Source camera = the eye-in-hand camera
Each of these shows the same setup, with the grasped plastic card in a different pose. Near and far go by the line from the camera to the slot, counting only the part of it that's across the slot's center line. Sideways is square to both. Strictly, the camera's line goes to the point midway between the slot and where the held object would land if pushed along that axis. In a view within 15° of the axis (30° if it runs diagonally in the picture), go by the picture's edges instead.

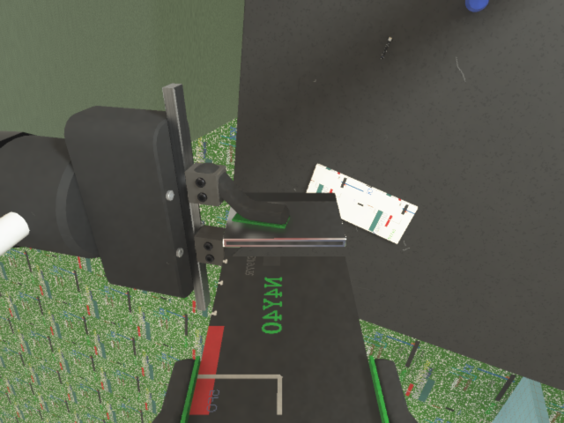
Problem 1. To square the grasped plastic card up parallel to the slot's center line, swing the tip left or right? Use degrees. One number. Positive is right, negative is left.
0
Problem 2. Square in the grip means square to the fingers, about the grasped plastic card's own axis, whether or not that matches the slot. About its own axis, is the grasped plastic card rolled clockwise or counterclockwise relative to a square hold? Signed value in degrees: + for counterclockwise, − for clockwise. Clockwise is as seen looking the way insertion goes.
0
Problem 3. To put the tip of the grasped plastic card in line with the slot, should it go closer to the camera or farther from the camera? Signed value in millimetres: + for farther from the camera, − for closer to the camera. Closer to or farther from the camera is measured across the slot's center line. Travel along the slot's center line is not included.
0
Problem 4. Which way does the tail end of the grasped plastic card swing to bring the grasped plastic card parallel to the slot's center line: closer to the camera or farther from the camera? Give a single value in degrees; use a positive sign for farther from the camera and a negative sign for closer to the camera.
0
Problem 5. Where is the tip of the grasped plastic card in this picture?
[284, 256]
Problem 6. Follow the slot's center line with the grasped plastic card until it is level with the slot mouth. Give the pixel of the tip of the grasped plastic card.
[284, 243]

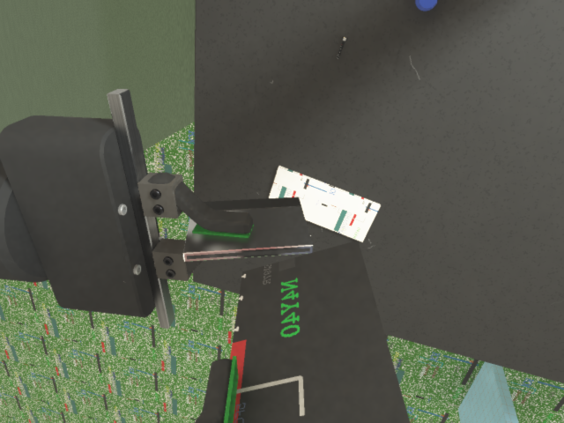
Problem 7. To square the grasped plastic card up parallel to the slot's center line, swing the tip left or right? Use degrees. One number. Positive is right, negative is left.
-6
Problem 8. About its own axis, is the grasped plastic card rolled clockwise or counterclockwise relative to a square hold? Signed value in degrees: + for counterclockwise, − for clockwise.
19
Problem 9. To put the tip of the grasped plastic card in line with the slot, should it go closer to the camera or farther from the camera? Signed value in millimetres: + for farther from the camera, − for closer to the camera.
-3
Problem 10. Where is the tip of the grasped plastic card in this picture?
[299, 256]
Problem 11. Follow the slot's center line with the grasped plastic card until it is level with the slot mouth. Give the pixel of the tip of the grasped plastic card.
[298, 252]

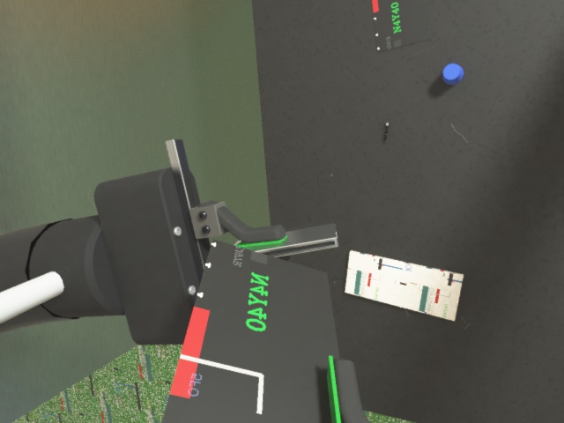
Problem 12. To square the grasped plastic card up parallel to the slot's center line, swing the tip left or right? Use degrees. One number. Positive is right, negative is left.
14
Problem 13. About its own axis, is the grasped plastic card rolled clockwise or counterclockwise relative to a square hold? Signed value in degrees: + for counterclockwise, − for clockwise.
-20
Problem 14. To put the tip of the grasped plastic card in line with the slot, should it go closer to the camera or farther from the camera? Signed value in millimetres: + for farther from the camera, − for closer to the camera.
2
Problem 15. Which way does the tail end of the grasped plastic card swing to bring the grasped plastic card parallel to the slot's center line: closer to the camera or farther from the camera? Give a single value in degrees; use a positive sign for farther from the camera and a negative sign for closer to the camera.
-17
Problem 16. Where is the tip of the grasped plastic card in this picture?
[271, 256]
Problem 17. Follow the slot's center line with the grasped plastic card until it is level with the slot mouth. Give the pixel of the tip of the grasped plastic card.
[276, 247]

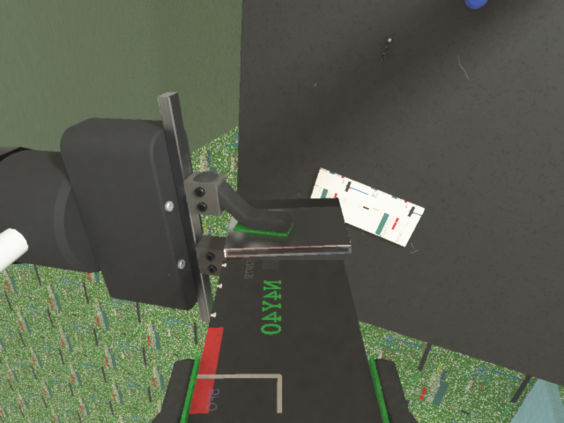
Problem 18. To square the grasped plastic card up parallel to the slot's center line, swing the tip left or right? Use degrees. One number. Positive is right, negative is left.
0
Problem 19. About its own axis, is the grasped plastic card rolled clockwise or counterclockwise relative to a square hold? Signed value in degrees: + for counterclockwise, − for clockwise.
0
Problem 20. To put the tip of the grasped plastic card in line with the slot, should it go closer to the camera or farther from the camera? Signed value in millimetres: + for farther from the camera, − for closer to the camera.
-2
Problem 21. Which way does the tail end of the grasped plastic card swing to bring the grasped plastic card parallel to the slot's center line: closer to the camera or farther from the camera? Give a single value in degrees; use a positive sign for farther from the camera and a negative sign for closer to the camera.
1
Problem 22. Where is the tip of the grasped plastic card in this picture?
[283, 260]
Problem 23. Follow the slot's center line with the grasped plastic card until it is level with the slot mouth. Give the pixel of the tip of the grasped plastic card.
[283, 255]

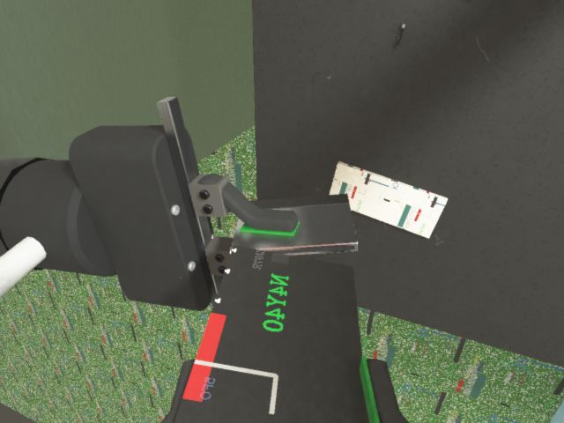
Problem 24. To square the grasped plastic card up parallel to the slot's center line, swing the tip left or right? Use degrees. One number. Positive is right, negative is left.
-2
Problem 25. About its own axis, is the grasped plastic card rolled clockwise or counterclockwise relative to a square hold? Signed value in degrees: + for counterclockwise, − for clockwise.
-9
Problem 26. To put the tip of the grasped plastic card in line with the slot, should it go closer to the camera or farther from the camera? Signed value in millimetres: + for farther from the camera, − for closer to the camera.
0
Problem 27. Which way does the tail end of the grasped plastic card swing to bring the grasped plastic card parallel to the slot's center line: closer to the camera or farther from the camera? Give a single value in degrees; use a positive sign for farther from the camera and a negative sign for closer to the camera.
0
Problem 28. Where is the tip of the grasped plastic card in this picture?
[293, 256]
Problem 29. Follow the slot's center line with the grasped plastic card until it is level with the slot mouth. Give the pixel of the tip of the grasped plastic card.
[293, 252]
